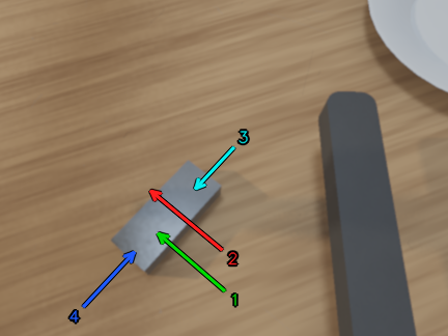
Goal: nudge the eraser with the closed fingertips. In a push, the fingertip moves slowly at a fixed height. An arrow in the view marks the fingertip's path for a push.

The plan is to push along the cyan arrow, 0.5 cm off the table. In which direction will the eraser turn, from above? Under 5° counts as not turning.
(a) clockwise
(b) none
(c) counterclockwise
b
